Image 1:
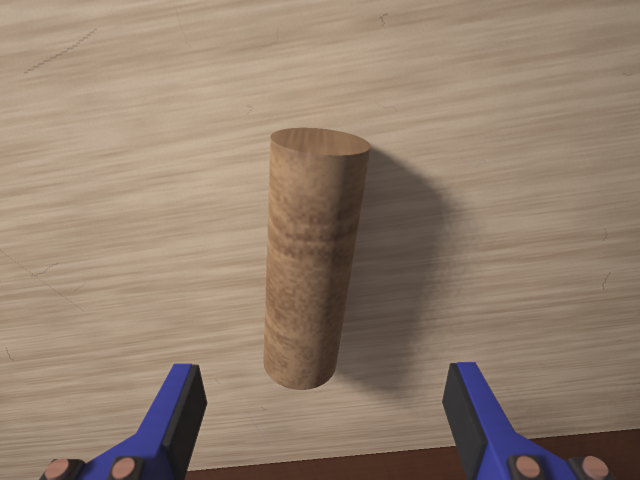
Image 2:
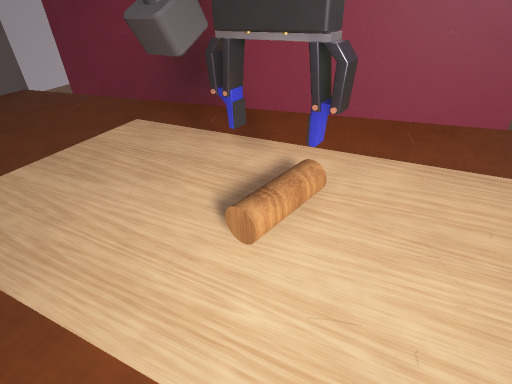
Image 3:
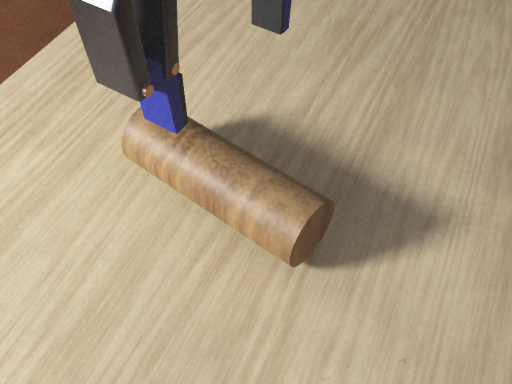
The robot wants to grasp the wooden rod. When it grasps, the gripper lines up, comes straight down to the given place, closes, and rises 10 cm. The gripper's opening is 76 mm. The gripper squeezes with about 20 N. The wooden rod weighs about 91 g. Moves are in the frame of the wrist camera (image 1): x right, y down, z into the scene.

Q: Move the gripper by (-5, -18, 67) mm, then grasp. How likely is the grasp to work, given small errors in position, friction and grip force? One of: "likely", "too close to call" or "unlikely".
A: likely

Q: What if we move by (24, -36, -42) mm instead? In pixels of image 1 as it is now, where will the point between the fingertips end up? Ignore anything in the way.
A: (443, 283)

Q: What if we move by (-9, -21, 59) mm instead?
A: (304, 290)

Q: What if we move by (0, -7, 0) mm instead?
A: (324, 360)

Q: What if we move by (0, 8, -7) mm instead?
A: (324, 420)

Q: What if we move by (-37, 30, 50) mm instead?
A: (240, 408)

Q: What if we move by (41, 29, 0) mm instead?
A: (454, 474)

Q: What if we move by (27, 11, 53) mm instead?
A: (381, 365)
